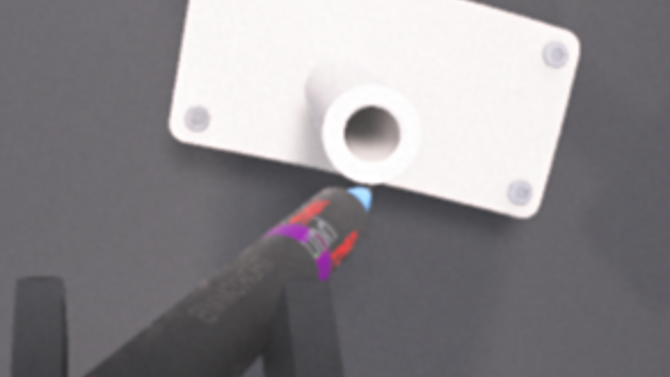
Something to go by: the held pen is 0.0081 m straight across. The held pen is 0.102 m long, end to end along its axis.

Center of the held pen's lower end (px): (368, 190)
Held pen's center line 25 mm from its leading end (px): (321, 235)
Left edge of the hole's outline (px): (343, 132)
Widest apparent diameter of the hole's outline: 59 px
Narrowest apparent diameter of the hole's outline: 58 px

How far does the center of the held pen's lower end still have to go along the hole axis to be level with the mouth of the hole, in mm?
Unclear from nearly end-on: roughly 0 to 10 mm. A side view would settle it.
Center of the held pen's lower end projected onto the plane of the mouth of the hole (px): (366, 184)

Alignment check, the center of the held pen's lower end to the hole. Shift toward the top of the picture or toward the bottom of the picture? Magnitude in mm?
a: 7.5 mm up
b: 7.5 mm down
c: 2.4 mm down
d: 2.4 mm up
a

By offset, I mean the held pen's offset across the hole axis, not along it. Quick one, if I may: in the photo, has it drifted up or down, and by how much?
Down, 7.5 mm

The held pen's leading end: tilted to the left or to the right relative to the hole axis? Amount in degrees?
Right, 20°

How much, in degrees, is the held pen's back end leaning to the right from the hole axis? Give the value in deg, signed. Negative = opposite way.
-20
